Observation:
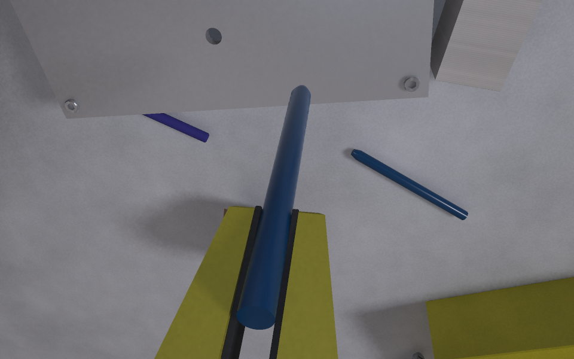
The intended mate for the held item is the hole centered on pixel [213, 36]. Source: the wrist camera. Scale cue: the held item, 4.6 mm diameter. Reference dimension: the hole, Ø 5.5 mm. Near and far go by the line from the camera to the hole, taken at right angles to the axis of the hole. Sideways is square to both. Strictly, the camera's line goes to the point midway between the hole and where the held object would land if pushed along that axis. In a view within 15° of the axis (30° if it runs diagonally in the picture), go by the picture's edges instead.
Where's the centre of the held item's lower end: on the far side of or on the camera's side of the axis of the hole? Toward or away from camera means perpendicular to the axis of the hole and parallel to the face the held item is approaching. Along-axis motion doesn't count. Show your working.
Tip at (301, 90), hole at (213, 36)
Gap along the axis ≈ 43.3 mm
Pushed straight in, it lands at (317, 32)
Its miss has a component of 59.5 px towards the camera
Scale that way ≈ 3.03 px/mm
Offset = 59.5 / 3.03 = 19.6 mm
=> Camera's side
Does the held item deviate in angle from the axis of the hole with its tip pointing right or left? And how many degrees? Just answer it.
Left, 2°
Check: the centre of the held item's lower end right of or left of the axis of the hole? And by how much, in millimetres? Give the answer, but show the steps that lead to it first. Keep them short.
Tip at (301, 90), hole at (213, 36)
Gap along the axis ≈ 43.3 mm
Pushed straight in, it lands at (317, 32)
Its miss has a component of 88.0 px right
Scale that way ≈ 3.21 px/mm
Offset = 88.0 / 3.21 = 27.4 mm
=> Right, 27.4 mm
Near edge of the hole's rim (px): (217, 29)
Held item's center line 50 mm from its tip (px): (269, 248)
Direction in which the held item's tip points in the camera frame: [0.11, -0.60, 0.79]
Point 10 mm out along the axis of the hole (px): (204, 46)
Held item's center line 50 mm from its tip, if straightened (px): (262, 242)
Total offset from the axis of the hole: 33.7 mm
